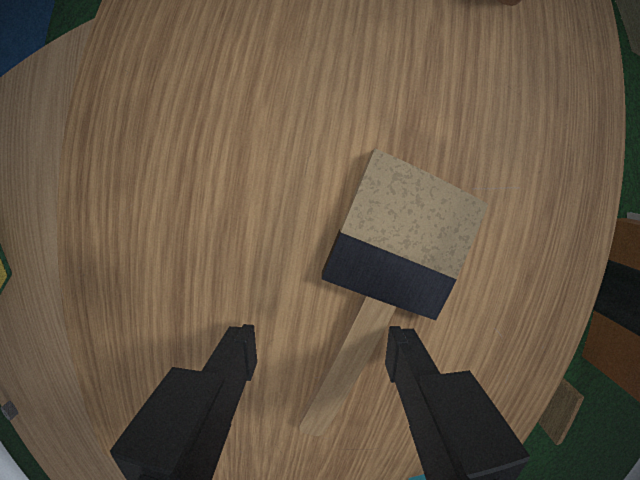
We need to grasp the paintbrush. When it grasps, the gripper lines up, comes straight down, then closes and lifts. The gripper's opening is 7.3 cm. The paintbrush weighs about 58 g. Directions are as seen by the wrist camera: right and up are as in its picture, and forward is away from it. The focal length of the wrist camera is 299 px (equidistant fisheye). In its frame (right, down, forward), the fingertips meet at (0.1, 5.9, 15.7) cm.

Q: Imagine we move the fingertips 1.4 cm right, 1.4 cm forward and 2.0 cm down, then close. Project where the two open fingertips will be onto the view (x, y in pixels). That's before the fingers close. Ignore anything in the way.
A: (285, 367) and (401, 366)

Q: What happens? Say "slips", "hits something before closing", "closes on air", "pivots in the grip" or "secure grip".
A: secure grip

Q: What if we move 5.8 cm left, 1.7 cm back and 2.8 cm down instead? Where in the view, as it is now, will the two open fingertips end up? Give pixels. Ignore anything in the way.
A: (158, 388) and (281, 404)

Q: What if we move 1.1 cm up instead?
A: (255, 326) and (387, 327)
